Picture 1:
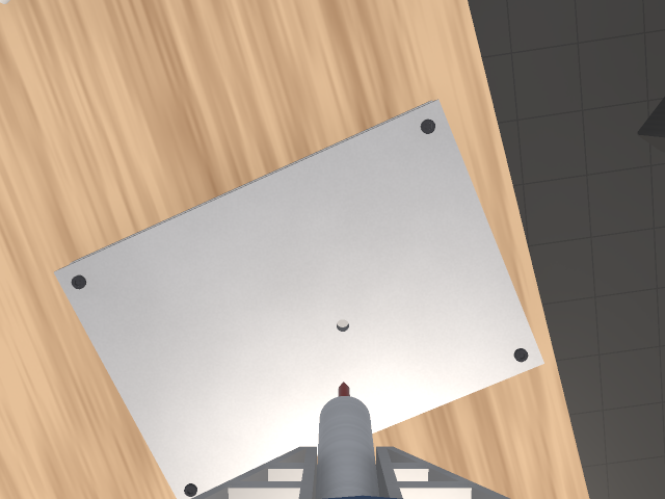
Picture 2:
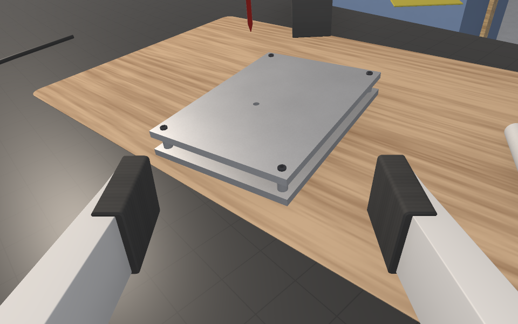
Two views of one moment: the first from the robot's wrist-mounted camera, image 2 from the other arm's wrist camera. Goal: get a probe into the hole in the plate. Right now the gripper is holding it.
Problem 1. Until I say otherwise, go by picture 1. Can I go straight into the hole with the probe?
Yes. It's lined up and straight, so slide it straight in.
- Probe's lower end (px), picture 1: [343, 382]
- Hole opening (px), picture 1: [342, 325]
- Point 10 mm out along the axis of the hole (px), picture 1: [343, 337]
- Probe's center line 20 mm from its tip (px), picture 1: [345, 423]
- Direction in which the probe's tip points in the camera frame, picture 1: [0.00, -0.21, 0.98]
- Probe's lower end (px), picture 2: [250, 31]
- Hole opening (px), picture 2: [256, 103]
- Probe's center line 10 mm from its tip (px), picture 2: [249, 11]
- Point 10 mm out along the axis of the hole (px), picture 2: [254, 87]
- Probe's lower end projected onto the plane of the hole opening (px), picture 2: [256, 103]
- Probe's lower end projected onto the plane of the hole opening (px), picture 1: [341, 326]

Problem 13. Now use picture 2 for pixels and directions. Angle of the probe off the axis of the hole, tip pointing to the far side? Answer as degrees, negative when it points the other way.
0
